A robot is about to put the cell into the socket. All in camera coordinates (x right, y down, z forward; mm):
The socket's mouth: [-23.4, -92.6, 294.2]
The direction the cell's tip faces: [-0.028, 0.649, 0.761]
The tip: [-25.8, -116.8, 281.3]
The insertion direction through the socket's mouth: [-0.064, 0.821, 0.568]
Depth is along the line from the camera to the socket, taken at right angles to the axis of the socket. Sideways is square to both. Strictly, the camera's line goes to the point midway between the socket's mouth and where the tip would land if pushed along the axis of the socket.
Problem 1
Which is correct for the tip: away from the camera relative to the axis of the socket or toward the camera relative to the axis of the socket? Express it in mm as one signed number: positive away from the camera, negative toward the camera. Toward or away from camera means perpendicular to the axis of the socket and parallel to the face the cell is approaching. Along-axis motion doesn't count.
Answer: 3
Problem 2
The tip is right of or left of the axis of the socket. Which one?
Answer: Left
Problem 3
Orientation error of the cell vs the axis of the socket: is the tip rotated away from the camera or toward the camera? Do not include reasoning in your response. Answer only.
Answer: Away
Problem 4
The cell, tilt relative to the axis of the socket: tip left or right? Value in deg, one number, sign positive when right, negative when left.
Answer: 3
